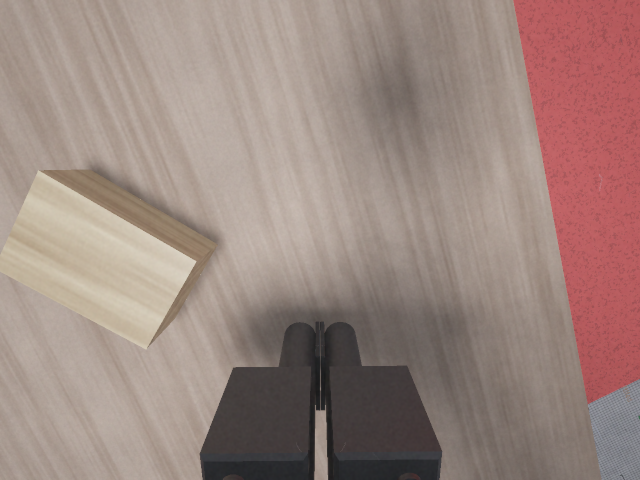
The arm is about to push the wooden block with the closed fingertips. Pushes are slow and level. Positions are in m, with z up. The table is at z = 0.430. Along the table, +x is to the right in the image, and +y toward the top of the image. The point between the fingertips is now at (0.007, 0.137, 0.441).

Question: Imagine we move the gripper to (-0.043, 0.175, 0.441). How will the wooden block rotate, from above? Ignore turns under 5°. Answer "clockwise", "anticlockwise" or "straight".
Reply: anticlockwise
